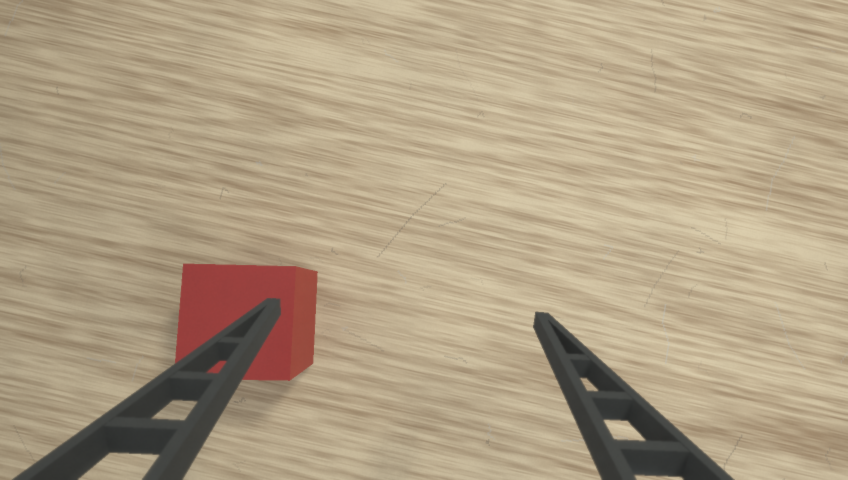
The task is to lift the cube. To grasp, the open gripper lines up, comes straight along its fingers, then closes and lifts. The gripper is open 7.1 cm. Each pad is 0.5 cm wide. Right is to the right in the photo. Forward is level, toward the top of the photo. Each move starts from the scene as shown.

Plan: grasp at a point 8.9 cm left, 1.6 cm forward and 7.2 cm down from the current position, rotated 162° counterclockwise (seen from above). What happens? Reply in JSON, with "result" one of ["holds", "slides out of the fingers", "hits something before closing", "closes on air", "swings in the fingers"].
{"result": "hits something before closing"}

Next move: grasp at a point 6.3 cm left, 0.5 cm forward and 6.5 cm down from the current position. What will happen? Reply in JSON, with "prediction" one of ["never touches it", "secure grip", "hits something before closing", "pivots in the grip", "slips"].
{"prediction": "secure grip"}

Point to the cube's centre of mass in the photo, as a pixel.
[254, 318]

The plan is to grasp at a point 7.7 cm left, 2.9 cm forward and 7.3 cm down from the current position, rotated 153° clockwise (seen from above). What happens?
The fingers miss it, and close on air.

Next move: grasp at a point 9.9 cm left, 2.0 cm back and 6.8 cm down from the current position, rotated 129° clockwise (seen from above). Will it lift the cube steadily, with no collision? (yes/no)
no

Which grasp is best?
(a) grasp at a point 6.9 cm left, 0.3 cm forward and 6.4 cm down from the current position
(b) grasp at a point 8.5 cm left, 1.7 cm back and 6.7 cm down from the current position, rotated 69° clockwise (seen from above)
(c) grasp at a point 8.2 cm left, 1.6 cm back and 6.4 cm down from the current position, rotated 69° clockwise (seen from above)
(a)
